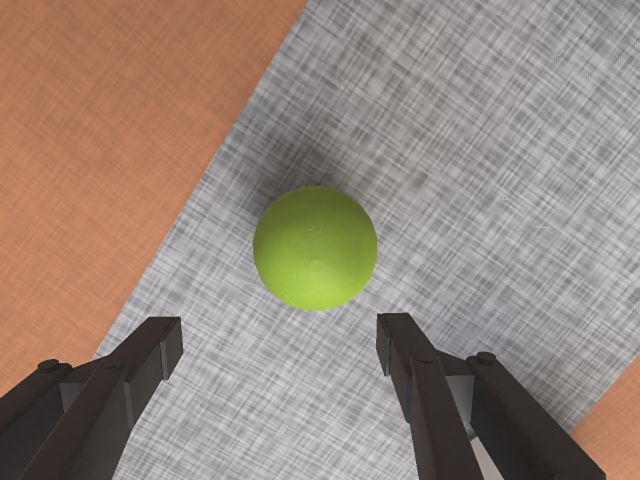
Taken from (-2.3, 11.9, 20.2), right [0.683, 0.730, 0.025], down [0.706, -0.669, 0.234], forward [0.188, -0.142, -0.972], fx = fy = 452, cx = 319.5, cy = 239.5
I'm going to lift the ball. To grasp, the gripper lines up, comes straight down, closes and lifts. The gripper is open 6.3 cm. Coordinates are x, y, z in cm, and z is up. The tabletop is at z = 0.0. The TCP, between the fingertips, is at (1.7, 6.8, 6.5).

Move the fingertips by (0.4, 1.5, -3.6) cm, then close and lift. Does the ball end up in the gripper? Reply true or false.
true

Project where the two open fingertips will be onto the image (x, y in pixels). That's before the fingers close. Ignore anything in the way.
(240, 276) and (397, 274)

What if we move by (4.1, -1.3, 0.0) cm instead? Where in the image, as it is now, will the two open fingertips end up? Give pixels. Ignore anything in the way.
(246, 437) and (427, 433)

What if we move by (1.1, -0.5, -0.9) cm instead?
(201, 353) and (381, 350)
